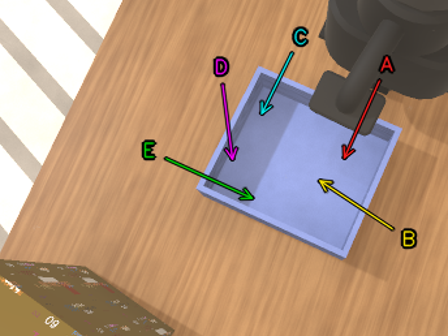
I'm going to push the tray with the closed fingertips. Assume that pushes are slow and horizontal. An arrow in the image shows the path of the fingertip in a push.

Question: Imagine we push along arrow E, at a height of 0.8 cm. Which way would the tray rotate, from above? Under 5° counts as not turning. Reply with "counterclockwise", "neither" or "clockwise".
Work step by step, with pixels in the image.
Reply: The push goes from (165, 158) to (252, 198).
In the image, it goes mostly right.
The center of mass is at (300, 164).
The push's line passes below the center of mass.
Pushing right, below the center of mass, turns it counterclockwise.
Answer: counterclockwise
